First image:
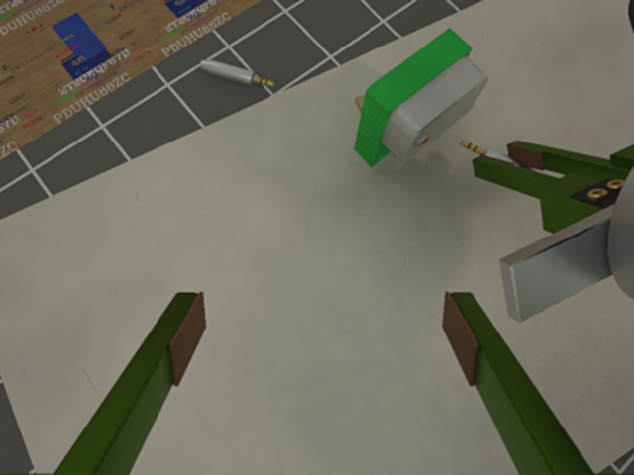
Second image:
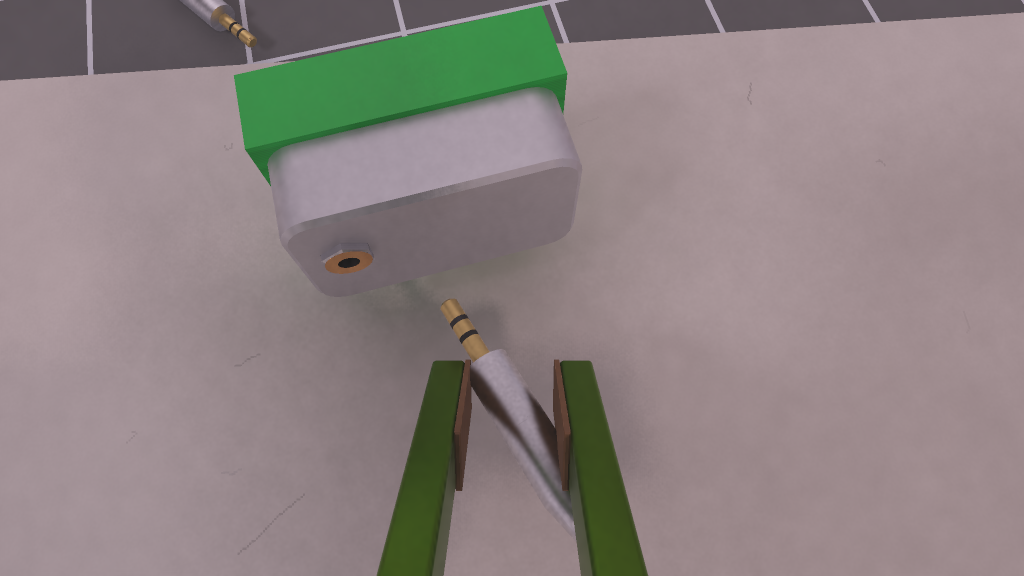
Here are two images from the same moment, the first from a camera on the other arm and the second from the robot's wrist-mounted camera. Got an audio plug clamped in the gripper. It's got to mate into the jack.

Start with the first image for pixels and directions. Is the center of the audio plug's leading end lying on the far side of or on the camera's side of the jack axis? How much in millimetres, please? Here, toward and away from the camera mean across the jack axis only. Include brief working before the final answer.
The first image: tip at [461, 141], jack at [424, 141]
The second image: tip at [447, 302], jack at [349, 262]
Let g be the gap along the axis, d the offset away from the first image's camera, and s the offset downward in the first image
s ≈ -11.8 mm
In the first image it looks 13.4 mm out along the axis: 0.98 g + 0.2 d = 13.4
In the second image it looks 15.9 mm across the axis (right is positive): 0.65 d - 0.76 s = 15.9
Solving: g = 11.5 mm, d = 10.7 mm
Final answer: 10.7 mm to the far side
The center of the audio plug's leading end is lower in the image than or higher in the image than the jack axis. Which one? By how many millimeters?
11.8 mm higher
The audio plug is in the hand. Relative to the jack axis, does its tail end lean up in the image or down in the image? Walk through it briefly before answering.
Tip at [461, 141]
10 mm back along its center line: [478, 150]
If it were straight, that would be at [475, 155]
The difference has a component of 5.8 px up in the image
At about 2.09 px/mm, that's 5.8 / 2.09 = 2.8 mm
Its tail end leans asin(2.8 / 10) = 16° that way, so its tip points down in the image
Final answer: up
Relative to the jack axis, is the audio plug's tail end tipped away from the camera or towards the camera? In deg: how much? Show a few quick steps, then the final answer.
If it were straight, the audio plug would be seen about 81° from end-on
It's seen about 86° from end-on
Its tail end leans 86 - 81 = 5° away from the camera, so its tip points towards the camera
Final answer: 5 deg away
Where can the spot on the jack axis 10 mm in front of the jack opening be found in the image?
[439, 154]
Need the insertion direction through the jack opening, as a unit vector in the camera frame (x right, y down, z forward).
[-0.66, -0.73, 0.20]
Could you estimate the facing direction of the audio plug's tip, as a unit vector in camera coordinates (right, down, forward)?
[-0.84, -0.50, 0.22]
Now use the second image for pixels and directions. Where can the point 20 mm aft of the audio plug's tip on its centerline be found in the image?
[502, 391]
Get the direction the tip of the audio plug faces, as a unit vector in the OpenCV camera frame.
[-0.52, -0.75, 0.40]
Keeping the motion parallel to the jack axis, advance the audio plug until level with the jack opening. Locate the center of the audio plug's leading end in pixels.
[433, 247]
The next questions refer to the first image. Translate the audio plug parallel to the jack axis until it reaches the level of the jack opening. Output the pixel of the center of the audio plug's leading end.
[445, 126]
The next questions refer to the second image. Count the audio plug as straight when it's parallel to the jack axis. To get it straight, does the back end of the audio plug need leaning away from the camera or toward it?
Away from the camera
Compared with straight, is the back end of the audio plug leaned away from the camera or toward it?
Toward the camera
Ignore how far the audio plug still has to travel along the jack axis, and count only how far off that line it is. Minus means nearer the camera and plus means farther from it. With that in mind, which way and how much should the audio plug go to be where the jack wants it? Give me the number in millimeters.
-1.5 mm
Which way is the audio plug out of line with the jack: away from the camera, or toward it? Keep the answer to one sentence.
It is out of line away from the camera.
